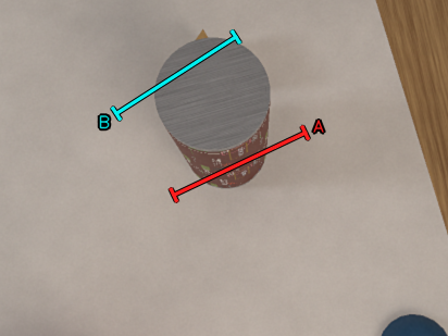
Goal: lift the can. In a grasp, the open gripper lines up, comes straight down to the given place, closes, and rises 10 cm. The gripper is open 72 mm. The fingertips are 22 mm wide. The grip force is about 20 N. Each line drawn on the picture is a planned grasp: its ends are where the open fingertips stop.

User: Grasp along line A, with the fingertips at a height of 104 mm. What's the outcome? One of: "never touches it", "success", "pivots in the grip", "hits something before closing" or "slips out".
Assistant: slips out
